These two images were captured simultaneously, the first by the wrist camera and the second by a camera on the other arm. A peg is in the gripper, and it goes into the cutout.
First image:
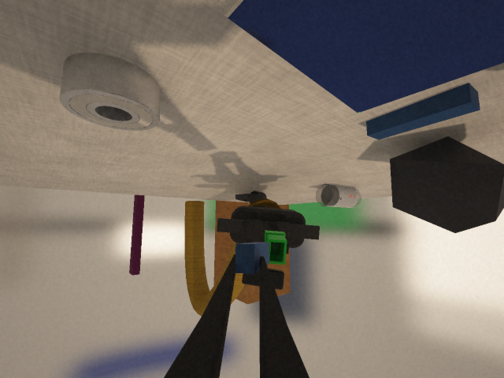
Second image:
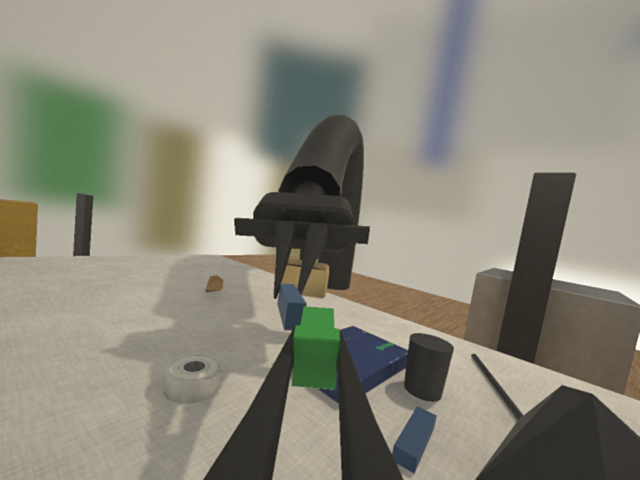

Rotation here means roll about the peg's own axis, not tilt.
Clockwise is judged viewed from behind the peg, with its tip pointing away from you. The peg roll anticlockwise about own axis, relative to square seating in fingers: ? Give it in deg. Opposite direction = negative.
+4

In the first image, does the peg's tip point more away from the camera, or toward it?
Away
